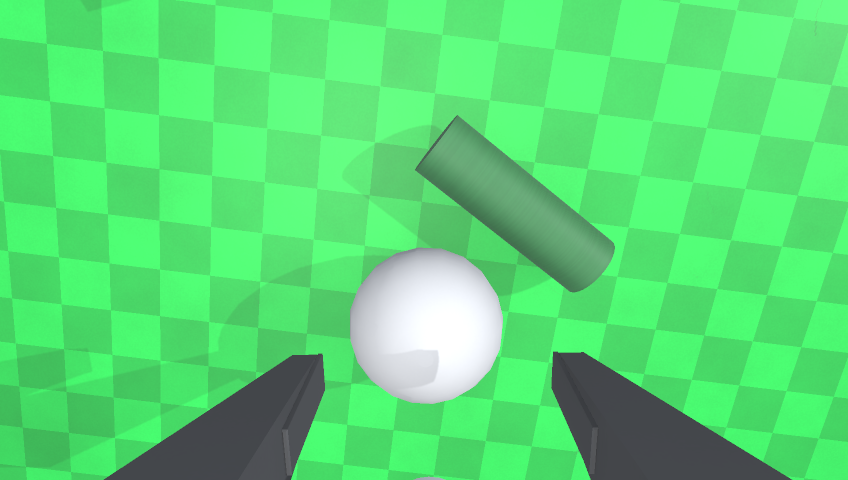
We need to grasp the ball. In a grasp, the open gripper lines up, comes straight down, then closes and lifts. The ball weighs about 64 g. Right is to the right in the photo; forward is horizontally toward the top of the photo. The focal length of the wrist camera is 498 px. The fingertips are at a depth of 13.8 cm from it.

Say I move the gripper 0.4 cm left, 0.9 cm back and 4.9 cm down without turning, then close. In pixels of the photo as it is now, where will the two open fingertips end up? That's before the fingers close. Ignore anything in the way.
(342, 329) and (509, 328)

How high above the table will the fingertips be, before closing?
3.5 cm

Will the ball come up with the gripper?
Yes.
